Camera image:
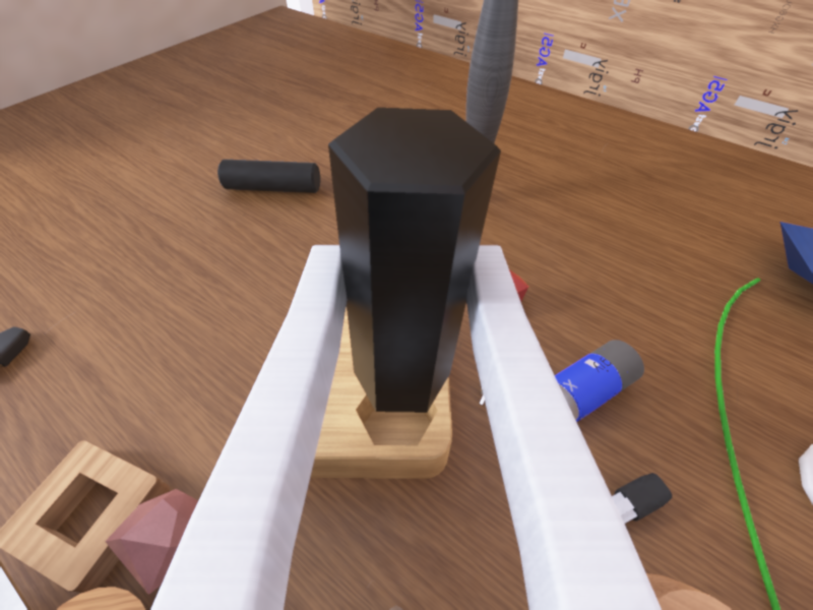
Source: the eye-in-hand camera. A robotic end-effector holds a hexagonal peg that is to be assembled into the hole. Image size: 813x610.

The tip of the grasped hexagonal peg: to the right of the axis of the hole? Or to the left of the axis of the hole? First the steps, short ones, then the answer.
Tip at (401, 374), hole at (396, 410)
Gap along the axis ≈ 41.2 mm
Pushed straight in, it lands at (402, 416)
Its miss has a component of 5.8 px right
Scale that way ≈ 2.03 px/mm
Offset = 5.8 / 2.03 = 2.9 mm
So: right

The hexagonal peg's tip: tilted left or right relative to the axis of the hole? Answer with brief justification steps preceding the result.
Tip at (401, 374)
50 mm back along its center line: (406, 296)
If it were straight, that would be at (400, 298)
The difference has a component of 6.0 px right
At about 3.09 px/mm, that's 6.0 / 3.09 = 1.9 mm
Its top leans asin(1.9 / 50) = 2° that way, so its tip points left
So: left

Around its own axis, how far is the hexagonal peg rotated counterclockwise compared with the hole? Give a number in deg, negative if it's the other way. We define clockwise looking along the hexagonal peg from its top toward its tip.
0

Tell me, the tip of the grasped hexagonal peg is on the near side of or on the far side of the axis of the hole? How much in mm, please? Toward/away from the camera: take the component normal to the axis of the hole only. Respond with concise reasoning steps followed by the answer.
Tip at (401, 374), hole at (396, 410)
Gap along the axis ≈ 41.2 mm
Pushed straight in, it lands at (402, 416)
Its miss has a component of 6.3 px to the near side
Scale that way ≈ 1.91 px/mm
Offset = 6.3 / 1.91 = 3.3 mm
So: 3.3 mm to the near side

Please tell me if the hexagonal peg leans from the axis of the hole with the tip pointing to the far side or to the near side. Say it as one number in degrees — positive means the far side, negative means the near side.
-1
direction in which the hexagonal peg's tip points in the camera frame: [-0.04, 0.63, 0.77]
